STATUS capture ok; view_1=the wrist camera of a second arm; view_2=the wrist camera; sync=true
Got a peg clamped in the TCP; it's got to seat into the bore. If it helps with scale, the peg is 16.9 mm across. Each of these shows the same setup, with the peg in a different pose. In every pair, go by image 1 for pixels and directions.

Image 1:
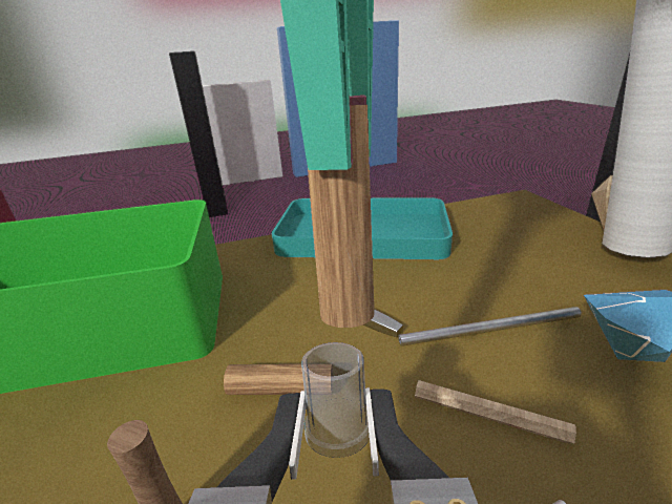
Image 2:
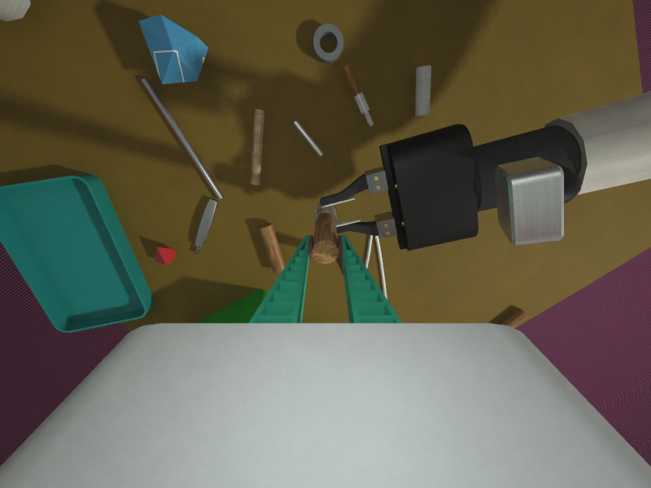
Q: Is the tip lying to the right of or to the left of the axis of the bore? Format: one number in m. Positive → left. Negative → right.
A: -0.0058
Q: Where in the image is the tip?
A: (347,313)
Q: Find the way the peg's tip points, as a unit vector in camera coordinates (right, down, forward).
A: [0.06, 0.94, 0.33]

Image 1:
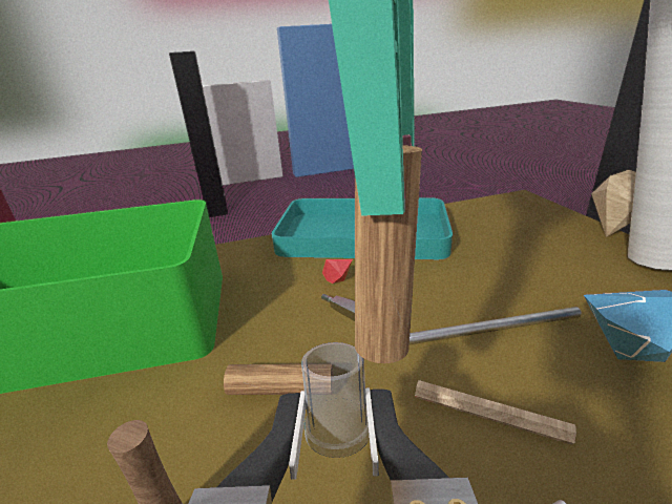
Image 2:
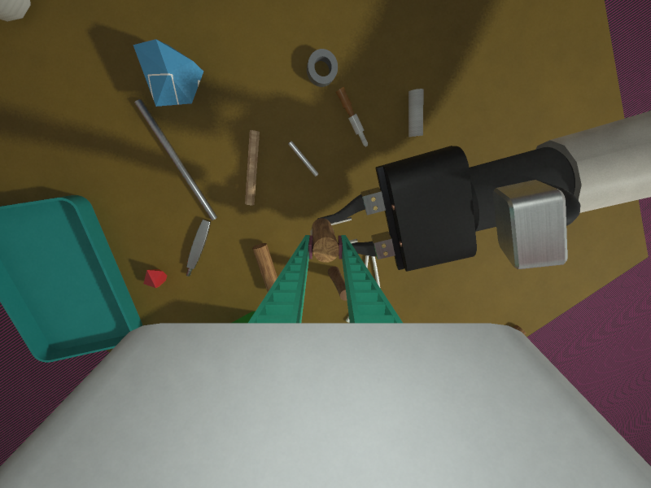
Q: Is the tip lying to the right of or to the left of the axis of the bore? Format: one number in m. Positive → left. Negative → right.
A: -0.0160
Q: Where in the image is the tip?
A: (381,346)
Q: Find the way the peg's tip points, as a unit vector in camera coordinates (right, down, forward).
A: [0.02, 0.93, 0.38]

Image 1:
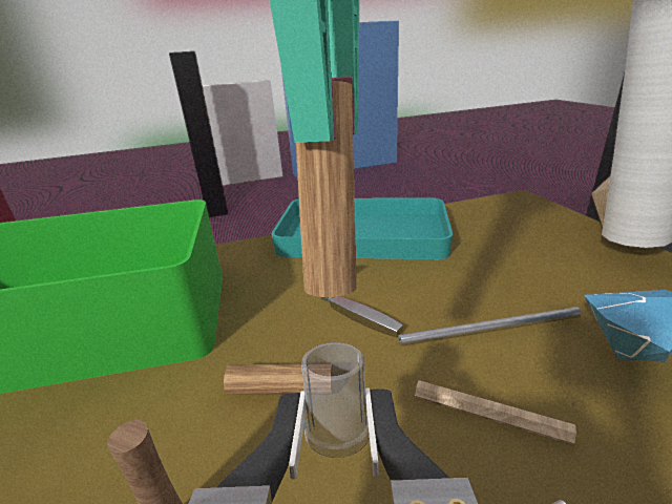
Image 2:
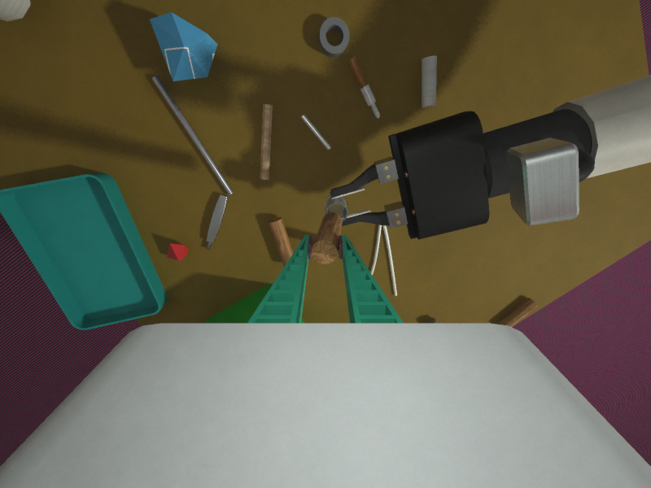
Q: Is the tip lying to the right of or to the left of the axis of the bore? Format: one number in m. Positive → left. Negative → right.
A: -0.0011
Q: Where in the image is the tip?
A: (330,288)
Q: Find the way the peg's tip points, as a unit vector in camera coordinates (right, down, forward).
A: [0.04, 0.97, 0.23]

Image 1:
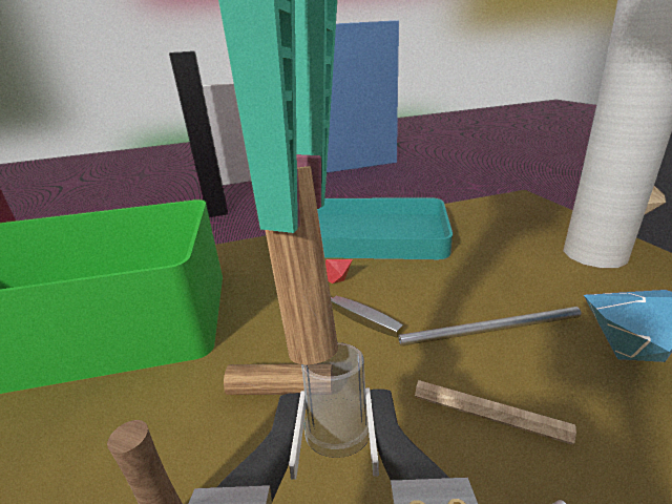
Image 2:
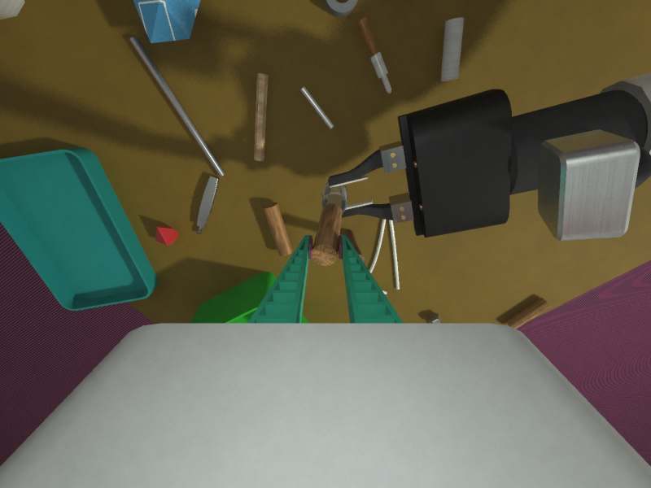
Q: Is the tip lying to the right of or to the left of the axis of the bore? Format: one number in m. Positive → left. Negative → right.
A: 0.0060
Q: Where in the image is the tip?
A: (313,350)
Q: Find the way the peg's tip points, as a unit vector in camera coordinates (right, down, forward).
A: [0.14, 0.96, 0.26]
